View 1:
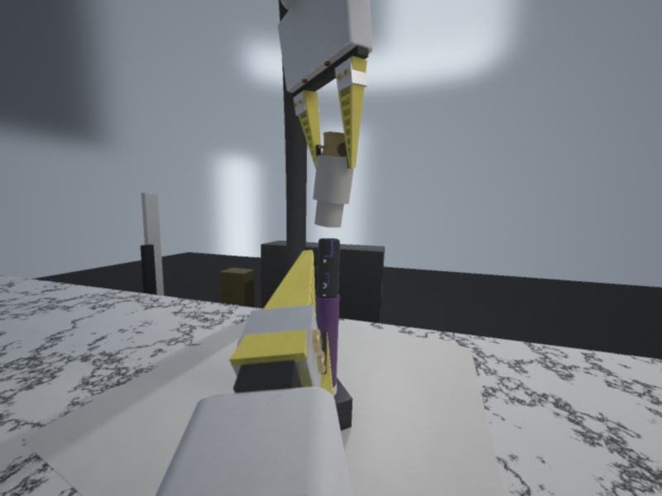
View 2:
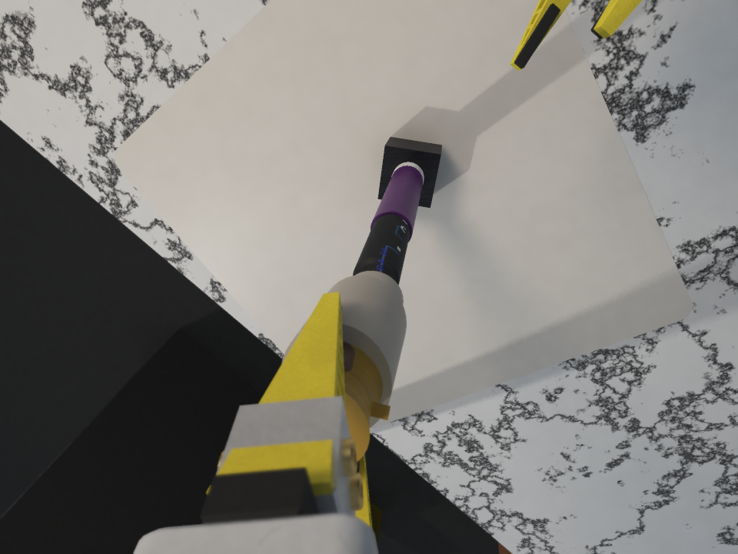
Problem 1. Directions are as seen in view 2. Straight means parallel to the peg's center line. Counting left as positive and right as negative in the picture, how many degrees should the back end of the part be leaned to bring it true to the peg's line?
-3°
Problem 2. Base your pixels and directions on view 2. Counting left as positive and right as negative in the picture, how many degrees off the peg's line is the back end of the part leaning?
3°
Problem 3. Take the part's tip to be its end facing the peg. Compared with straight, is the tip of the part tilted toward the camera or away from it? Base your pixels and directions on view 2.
The tip is tilted 8° away from the camera.
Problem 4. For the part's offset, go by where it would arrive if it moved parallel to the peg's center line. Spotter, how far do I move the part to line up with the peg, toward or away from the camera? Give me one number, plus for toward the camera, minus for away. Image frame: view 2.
+1.2 mm
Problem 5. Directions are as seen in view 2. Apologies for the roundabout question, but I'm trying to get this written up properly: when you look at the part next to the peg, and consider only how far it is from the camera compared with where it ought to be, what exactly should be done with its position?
Move it closer to the camera
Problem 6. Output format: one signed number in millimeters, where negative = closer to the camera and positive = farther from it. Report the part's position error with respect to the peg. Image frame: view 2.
1.2
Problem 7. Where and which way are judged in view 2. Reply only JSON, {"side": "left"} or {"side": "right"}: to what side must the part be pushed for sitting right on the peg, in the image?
{"side": "left"}
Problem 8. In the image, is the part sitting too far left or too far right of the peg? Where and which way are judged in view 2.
Right
